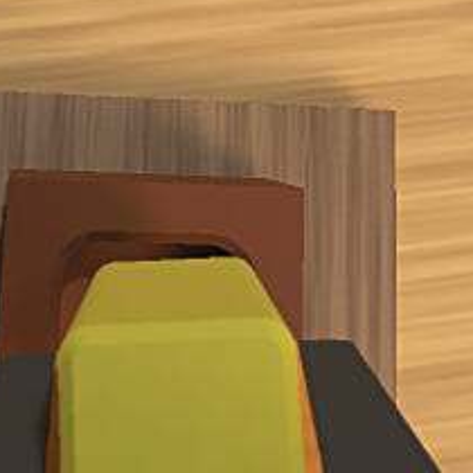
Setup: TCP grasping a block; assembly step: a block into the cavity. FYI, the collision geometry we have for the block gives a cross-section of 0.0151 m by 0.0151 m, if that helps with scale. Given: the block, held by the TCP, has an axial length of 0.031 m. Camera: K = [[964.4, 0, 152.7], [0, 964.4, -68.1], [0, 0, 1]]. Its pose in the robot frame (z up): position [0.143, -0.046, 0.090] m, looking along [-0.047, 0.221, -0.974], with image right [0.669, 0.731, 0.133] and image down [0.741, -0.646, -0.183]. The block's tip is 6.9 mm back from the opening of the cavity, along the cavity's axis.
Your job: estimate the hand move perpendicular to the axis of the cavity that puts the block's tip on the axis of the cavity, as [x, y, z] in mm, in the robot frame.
[0.0, -1.8, 0.0]
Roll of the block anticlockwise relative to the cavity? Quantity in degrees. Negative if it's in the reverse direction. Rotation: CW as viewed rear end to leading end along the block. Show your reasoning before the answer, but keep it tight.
Across its leading end, its midline runs from [105, 347] to [247, 340]
Matched to the cavity, that would run from [105, 340] to [247, 347]
So it's rolled about 5° anticlockwise
So: 5
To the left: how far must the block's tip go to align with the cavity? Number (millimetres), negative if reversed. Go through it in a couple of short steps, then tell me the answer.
Leading end at [176, 344], cavity at [152, 341]
Gap along the axis ≈ 6.9 mm
Pushed straight in, it lands at [165, 327]
Its miss has a component of 12.9 px to the right
Scale that way ≈ 10.01 px/mm
Offset = 12.9 / 10.01 = 1.3 mm
So: 1.3
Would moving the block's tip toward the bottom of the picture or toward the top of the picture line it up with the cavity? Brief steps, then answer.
Leading end at [176, 344], cavity at [152, 341]
Gap along the axis ≈ 6.9 mm
Pushed straight in, it lands at [165, 327]
Its miss has a component of 13.2 px toward the top of the picture
Scale that way ≈ 10.7 px/mm
Offset = 13.2 / 10.7 = 1.2 mm
So: Down
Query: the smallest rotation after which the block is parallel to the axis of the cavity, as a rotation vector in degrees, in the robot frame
[-6, 6, 0]
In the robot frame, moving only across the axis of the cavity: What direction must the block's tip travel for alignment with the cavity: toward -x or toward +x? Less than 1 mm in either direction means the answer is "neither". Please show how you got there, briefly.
Move to the right ≈ -1.3 mm, along [0.68, 0.74, 0.00]
Move toward the bottom of the picture ≈ 1.2 mm, along [0.74, -0.68, 0.00]
x: -1.3 × 0.68 + 1.2 × 0.74 = 0.0 mm
So: neither
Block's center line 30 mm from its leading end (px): [181, 452]
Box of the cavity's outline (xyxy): [53, 241, 246, 442]
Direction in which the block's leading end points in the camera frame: [0.01, 0.20, 0.98]
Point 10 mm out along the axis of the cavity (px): [167, 367]
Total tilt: 8°
